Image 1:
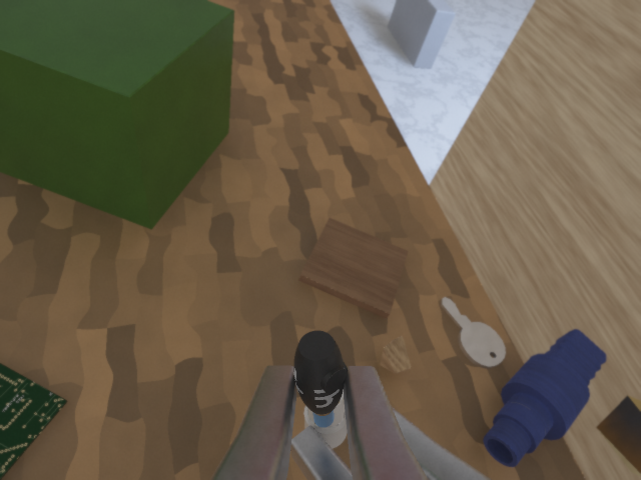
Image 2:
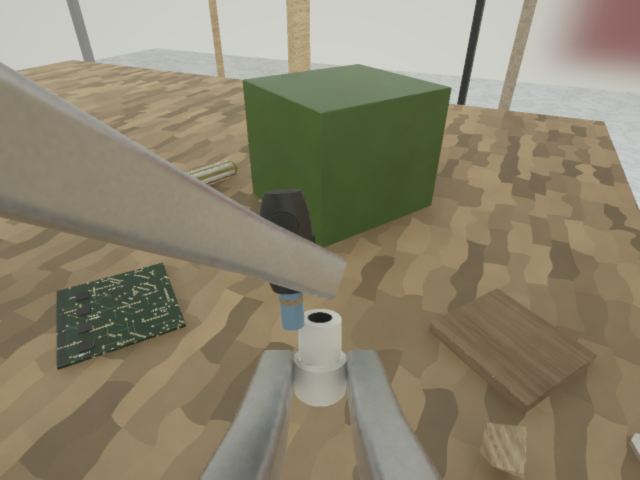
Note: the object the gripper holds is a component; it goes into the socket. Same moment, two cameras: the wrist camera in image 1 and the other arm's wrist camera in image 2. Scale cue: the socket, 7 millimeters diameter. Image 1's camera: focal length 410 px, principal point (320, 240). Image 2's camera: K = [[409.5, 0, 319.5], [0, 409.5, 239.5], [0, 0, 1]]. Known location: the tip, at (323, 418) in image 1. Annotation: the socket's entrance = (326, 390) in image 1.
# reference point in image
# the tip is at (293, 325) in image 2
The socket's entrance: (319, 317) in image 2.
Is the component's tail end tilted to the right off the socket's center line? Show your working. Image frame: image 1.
Tip at (323, 418)
30 mm back along its center line: (317, 357)
If it were straight, that would be at (324, 355)
The difference has a component of 6.9 px to the left
At about 3.9 px/mm, that's 6.9 / 3.9 = 1.8 mm
Its tail end leans asin(1.8 / 30) = 3° that way, so its tip points to the right
Answer: no

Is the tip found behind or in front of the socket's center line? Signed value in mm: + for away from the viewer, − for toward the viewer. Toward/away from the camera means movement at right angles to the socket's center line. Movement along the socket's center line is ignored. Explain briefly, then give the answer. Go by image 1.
Image 1: tip at (323, 418), socket at (326, 390)
Image 2: tip at (293, 325), socket at (319, 317)
Let g be the gap along the axis, d the offset away from image 1's camera, and s the offset to the right in image 1
s ≈ -0.8 mm
In image 1 it looks -7.7 mm out along the axis: 0.54 g + 0.84 d = -7.7
In image 2 it looks -2.1 mm out along the axis: 0.9 g + 0.33 d - 0.29 s = -2.1
Solving: g = 1.0 mm, d = -9.8 mm
Answer: -9.8
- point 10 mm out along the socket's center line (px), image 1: (327, 372)
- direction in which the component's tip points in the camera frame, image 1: [0.06, 0.78, 0.62]
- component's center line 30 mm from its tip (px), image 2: (284, 213)
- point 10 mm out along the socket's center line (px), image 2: (319, 283)
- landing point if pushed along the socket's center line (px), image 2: (293, 328)
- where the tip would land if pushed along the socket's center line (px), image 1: (323, 419)

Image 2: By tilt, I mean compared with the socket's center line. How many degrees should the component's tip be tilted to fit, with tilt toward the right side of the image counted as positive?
-3°

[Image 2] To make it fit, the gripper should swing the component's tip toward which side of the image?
Left
